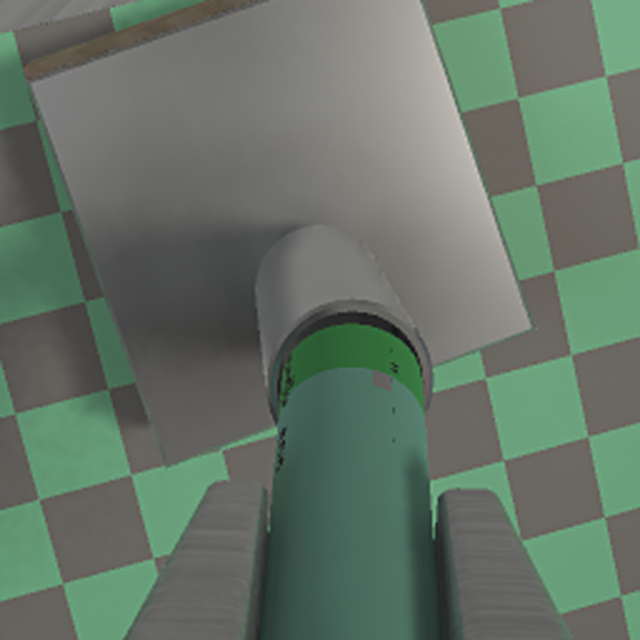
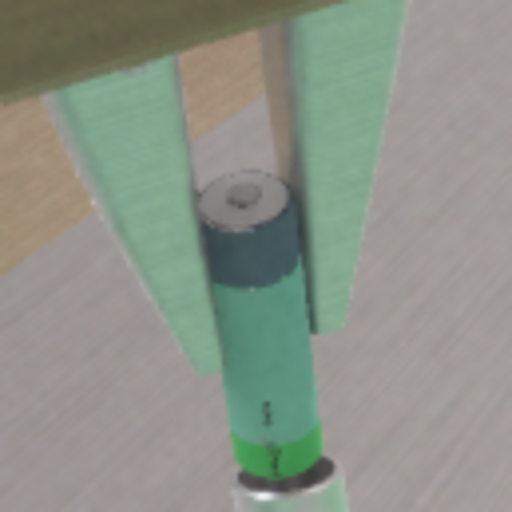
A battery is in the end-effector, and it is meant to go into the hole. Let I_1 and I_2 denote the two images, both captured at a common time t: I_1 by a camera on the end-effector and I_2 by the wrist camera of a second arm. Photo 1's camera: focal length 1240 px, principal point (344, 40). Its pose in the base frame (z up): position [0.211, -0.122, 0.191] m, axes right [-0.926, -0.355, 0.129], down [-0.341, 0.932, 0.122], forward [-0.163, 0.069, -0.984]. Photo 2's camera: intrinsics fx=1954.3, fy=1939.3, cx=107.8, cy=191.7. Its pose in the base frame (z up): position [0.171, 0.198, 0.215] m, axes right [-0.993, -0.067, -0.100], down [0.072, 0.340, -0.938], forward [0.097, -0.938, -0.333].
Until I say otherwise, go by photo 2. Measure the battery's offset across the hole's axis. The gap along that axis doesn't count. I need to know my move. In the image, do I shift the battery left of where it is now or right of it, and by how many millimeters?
Right of it, 1 mm

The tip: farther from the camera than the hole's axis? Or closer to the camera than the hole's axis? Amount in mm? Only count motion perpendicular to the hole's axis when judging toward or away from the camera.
Farther, 1 mm

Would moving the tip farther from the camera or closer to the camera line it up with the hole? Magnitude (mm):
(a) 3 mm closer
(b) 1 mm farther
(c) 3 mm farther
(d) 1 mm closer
d

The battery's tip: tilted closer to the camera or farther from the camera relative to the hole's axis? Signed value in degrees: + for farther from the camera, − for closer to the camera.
21
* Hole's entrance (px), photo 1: (350, 384)
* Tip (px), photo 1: (351, 380)
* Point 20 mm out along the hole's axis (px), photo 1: (373, 452)
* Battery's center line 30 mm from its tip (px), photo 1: (350, 616)
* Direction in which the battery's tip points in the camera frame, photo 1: [0.01, -0.37, 0.93]
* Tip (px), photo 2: (278, 447)
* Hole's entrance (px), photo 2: (286, 471)
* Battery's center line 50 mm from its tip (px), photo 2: (243, 198)
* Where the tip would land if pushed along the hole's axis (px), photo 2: (281, 469)
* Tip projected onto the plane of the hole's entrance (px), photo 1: (348, 369)

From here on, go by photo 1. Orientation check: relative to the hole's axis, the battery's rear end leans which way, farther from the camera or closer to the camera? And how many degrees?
Farther, 17 degrees
